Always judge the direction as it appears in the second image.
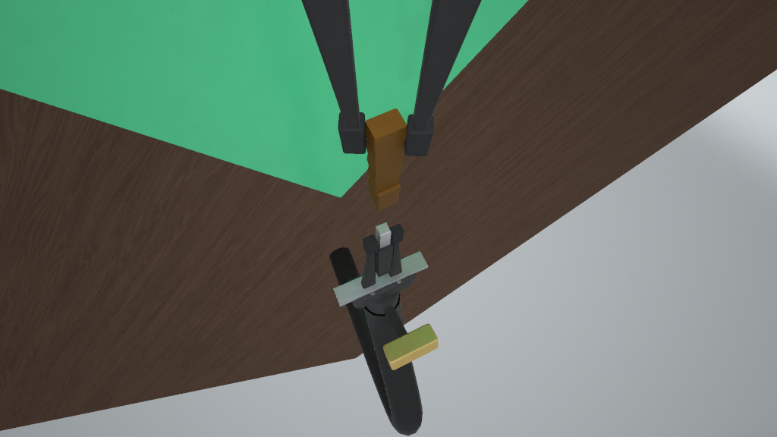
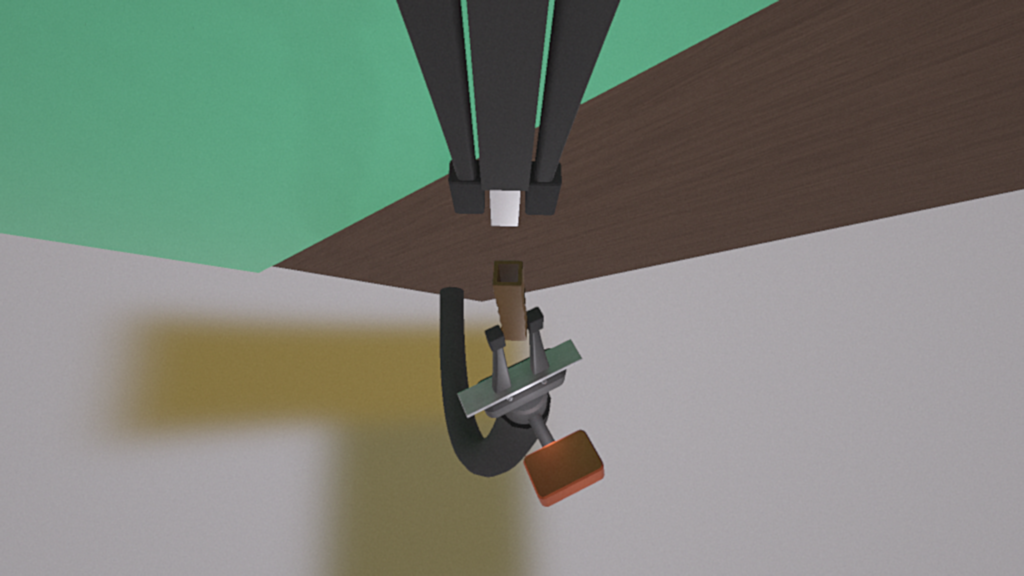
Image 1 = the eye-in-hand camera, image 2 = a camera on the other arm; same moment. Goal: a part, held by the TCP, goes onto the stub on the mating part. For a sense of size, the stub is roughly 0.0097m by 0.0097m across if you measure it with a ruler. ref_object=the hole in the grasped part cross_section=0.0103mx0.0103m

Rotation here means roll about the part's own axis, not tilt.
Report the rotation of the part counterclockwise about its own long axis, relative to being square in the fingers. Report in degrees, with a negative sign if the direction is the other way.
-28
